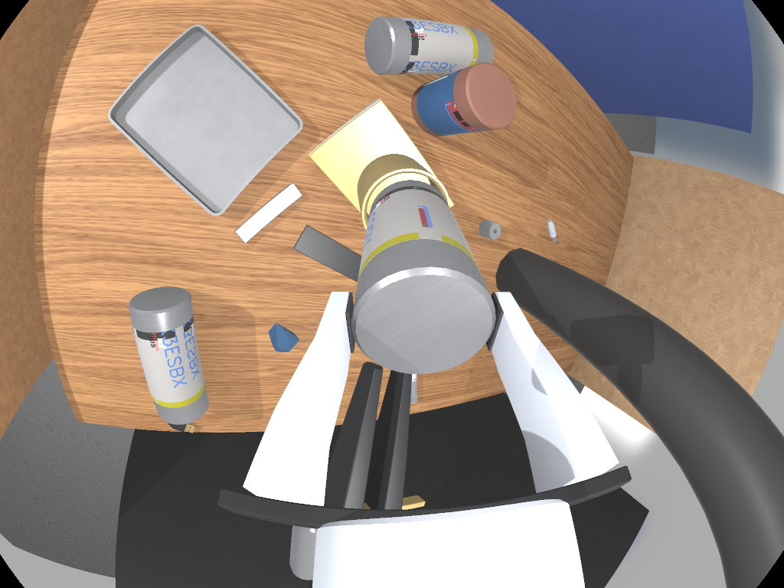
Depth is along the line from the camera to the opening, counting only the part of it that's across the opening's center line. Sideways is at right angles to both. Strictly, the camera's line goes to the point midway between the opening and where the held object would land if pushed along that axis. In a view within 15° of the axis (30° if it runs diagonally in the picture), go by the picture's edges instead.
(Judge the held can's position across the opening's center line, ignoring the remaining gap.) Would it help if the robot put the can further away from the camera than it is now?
No
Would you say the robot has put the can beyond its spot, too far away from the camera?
Yes
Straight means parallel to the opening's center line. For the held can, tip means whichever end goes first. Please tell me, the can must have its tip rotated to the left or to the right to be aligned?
To the left.
